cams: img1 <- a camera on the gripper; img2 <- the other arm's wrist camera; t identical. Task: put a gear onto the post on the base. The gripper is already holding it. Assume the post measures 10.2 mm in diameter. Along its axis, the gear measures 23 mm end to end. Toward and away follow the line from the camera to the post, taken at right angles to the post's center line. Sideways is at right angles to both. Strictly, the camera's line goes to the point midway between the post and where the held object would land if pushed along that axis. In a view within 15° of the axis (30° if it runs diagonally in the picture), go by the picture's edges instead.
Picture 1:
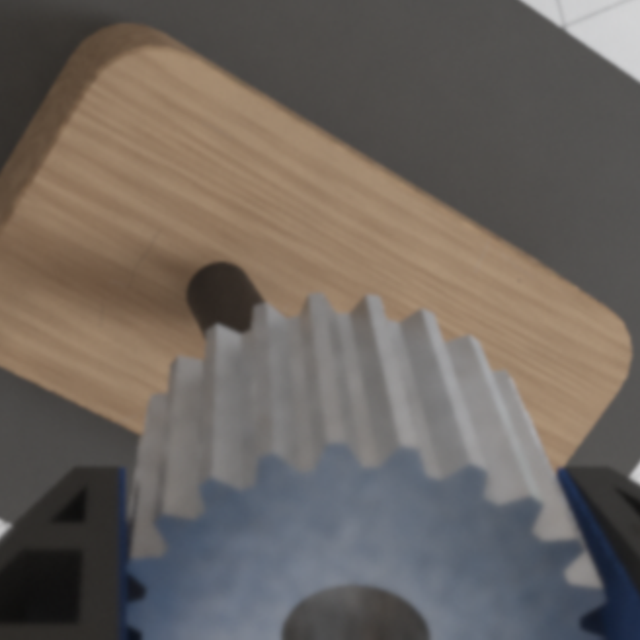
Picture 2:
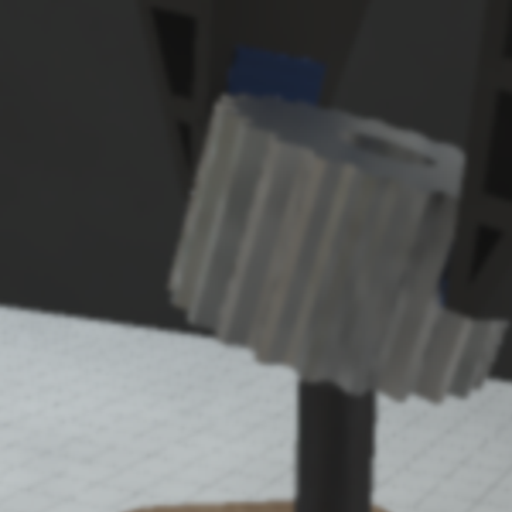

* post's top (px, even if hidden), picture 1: (309, 445)
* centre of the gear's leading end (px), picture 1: (331, 462)
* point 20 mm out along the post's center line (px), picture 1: (377, 558)
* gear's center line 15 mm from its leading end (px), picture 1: (345, 569)
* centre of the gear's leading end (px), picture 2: (327, 328)
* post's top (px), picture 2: (338, 381)
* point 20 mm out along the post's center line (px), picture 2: (344, 222)
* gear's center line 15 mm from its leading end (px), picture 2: (364, 213)
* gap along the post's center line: 7.2 mm
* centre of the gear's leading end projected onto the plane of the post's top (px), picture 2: (325, 384)
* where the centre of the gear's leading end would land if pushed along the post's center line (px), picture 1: (310, 427)
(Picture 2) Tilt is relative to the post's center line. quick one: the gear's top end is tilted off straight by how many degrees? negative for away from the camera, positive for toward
+5°
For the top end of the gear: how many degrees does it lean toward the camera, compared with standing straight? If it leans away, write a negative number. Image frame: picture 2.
+5°
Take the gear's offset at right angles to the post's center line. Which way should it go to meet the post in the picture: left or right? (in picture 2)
Right
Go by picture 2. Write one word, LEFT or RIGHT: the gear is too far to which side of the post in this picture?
LEFT
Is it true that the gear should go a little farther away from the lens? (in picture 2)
Yes
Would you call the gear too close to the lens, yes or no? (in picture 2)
Yes
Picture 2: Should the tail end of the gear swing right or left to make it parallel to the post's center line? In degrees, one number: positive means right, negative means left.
-15
